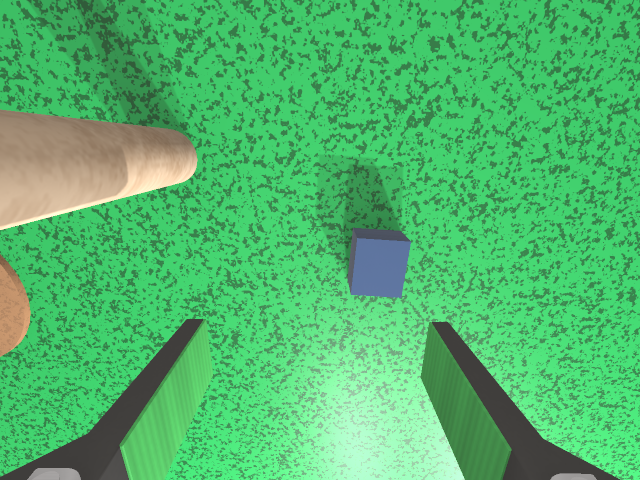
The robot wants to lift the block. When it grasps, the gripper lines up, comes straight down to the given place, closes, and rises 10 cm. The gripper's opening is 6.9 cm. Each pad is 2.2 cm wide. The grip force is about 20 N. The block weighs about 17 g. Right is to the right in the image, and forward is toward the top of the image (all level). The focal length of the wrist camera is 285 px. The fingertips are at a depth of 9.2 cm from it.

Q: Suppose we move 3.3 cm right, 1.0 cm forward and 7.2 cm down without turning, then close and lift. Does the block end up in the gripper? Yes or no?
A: Yes

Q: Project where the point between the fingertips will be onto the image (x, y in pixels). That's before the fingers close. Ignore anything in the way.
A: (378, 245)
